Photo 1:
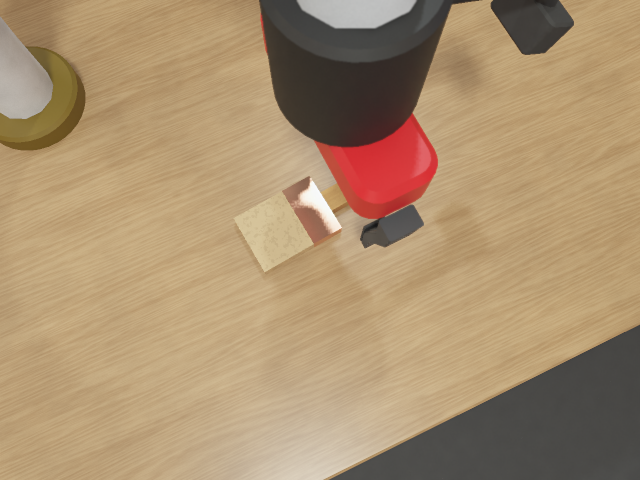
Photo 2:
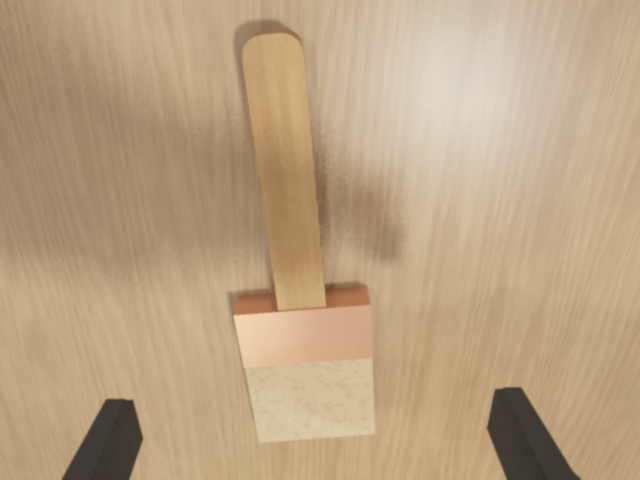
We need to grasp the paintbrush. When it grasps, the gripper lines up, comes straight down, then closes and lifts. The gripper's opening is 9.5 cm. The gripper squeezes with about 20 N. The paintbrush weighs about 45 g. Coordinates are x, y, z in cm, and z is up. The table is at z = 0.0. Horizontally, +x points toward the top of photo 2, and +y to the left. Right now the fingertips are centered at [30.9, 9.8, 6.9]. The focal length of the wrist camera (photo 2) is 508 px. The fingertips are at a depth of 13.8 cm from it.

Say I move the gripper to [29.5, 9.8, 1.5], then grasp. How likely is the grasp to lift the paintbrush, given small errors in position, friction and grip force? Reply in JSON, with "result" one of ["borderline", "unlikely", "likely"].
{"result": "unlikely"}
